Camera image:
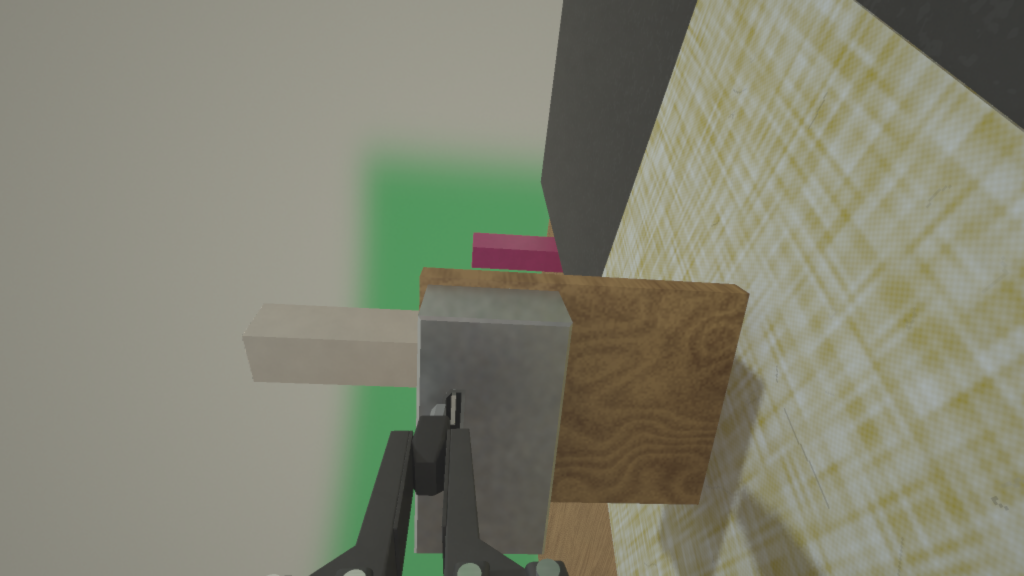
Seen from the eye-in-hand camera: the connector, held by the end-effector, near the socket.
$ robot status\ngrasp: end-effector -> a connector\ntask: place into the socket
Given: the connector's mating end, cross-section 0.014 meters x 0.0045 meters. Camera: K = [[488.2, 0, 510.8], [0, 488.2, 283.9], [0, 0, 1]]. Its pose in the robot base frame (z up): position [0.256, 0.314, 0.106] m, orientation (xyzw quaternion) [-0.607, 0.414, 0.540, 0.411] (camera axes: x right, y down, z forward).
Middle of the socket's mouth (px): (453, 411)
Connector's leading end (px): (439, 423)
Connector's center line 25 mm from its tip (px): (427, 473)
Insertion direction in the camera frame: [-0.06, -0.32, 0.95]
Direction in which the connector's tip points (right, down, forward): [-0.01, -0.26, 0.97]
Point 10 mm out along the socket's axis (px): (451, 429)
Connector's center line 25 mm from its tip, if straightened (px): (431, 478)
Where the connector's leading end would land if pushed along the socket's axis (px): (440, 412)
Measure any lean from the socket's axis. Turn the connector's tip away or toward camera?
toward
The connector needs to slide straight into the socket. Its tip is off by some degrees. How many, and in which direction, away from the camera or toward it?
3.2 degrees, away from the camera.
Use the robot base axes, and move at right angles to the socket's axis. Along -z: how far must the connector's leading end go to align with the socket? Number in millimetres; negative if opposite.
4.1
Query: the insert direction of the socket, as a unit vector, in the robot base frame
[0.00, 1.00, 0.00]
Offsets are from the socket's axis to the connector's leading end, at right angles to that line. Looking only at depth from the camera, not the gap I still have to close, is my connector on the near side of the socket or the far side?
It's on the far side.
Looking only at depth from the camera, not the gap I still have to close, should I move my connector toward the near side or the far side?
Toward the near side.
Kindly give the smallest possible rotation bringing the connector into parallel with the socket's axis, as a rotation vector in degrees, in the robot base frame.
[3, 0, -3]
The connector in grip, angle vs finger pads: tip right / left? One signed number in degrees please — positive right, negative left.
4.2
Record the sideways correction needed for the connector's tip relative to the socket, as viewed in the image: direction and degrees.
Left, 3.0°
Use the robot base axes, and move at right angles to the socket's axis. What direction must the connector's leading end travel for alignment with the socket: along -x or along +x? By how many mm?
+x, 0.6 mm
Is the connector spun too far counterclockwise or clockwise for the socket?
Counterclockwise
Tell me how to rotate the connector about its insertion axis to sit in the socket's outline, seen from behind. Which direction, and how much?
Clockwise, 3.0 degrees
